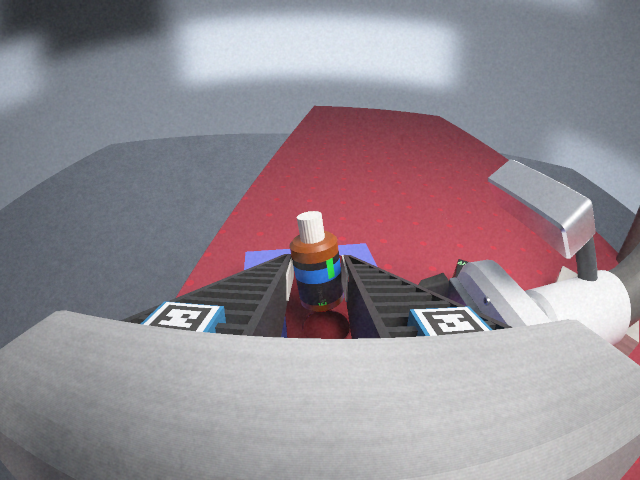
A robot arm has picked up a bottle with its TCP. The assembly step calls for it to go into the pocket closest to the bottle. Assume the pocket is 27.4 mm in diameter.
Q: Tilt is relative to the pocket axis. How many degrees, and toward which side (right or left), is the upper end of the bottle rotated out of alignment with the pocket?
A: 9° to the left

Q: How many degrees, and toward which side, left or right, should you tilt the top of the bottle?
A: 9 degrees, right

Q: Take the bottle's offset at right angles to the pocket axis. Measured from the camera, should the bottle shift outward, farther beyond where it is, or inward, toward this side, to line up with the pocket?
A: Inward

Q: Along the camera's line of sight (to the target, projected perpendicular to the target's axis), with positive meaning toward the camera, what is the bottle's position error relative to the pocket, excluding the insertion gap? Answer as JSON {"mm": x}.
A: {"mm": -2}

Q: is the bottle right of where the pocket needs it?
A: no

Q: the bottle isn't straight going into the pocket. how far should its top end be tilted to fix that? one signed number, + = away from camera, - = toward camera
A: -8°

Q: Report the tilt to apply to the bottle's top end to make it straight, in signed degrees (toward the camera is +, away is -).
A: +8°

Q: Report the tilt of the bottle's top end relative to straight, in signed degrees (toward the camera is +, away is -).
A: -8°
